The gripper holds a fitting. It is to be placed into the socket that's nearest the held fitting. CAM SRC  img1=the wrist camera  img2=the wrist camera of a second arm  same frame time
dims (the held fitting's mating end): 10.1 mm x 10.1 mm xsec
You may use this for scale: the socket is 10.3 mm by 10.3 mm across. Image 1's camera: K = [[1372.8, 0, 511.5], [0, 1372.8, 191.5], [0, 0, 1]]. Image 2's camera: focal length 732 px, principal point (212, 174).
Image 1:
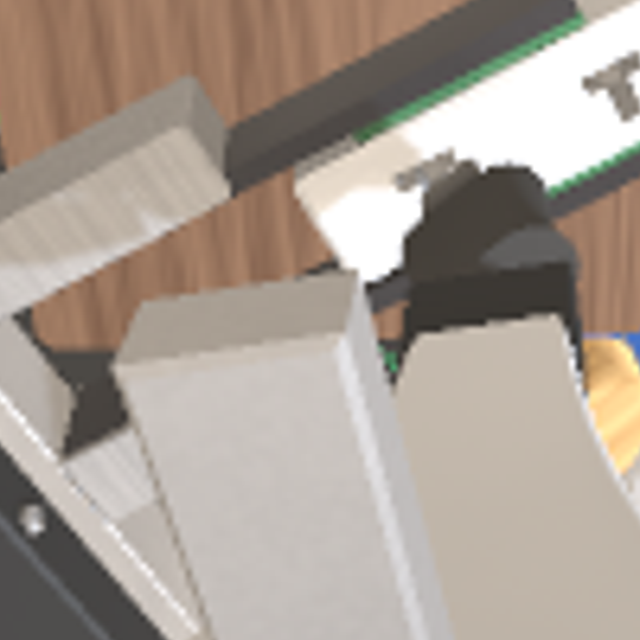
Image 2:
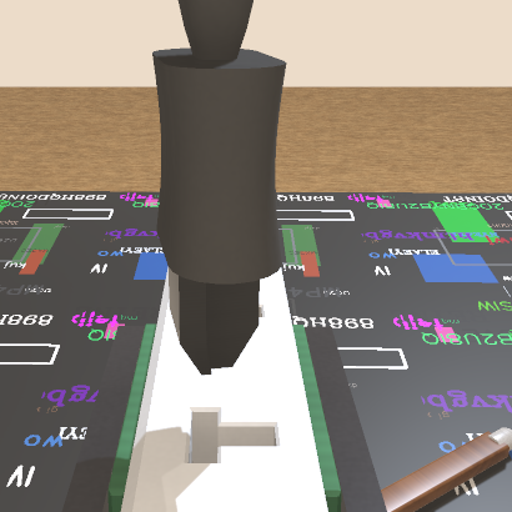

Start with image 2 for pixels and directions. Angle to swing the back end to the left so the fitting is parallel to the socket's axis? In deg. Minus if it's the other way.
0.0
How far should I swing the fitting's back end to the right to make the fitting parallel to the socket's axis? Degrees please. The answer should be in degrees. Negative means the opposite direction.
0.0
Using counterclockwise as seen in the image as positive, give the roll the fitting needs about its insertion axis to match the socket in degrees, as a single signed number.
-11.0
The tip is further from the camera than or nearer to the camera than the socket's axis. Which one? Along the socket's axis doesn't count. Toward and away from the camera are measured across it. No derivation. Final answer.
further
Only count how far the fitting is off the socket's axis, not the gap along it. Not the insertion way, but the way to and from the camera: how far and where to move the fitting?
4.4 mm closer to the camera
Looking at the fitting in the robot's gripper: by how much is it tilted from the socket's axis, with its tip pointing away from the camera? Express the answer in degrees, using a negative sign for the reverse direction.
-0.8
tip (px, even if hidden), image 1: (459, 182)
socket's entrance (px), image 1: (436, 189)
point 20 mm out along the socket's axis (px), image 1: (450, 244)
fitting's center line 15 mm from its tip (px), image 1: (472, 223)
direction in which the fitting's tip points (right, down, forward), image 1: [-0.17, -0.41, 0.90]
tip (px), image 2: (215, 365)
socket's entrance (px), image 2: (232, 433)
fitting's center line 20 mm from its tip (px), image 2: (214, 211)
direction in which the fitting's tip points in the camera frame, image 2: [0.00, 0.97, 0.25]
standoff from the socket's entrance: 6.7 mm
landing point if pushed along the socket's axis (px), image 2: (215, 412)
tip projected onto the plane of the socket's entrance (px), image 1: (454, 166)
